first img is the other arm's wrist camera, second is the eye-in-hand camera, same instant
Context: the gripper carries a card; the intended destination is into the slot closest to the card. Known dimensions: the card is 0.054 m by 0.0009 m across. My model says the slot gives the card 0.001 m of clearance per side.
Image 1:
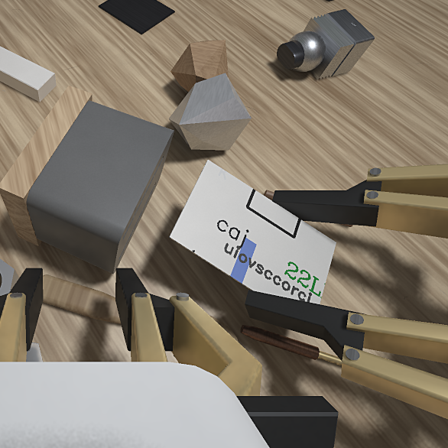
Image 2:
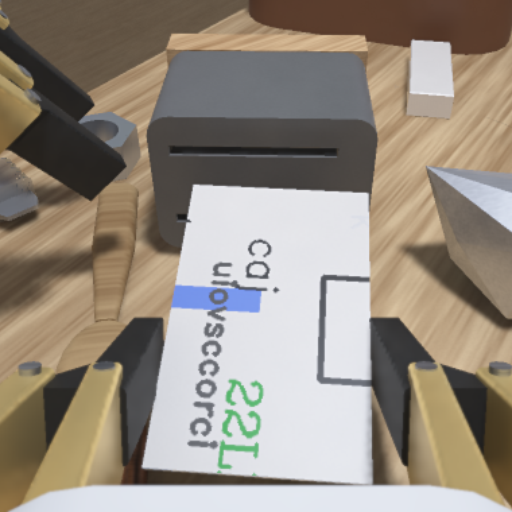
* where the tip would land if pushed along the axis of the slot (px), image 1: (151, 181)
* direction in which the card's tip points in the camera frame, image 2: [0.08, -0.82, 0.57]
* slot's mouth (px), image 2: (253, 151)
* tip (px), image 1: (189, 196)
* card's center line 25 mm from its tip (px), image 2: (274, 257)
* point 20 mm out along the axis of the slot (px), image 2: (249, 186)
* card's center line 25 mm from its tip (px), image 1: (228, 221)
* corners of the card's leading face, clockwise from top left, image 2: (198, 184), (364, 192), (363, 194), (198, 186)
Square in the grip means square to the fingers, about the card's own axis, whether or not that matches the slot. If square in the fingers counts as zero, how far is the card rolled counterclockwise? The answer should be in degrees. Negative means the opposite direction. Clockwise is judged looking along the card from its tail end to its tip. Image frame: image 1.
1
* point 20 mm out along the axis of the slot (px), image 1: (180, 209)
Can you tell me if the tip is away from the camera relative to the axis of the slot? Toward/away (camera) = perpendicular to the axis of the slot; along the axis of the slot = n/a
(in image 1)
yes
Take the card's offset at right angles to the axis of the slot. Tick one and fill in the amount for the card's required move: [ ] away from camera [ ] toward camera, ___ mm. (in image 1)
Toward camera, 5 mm
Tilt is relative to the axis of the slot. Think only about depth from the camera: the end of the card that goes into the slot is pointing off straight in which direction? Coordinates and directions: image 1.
Toward the camera
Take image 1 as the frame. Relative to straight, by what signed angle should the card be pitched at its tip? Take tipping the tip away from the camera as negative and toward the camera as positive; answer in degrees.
-12°
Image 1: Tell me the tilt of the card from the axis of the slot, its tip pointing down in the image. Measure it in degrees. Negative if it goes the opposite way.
-11
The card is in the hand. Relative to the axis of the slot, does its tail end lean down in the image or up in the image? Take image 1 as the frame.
down
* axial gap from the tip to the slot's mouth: 21 mm
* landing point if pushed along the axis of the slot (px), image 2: (281, 151)
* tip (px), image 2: (280, 189)
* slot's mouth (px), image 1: (144, 195)
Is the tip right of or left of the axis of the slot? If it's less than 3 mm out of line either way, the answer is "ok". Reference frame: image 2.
right
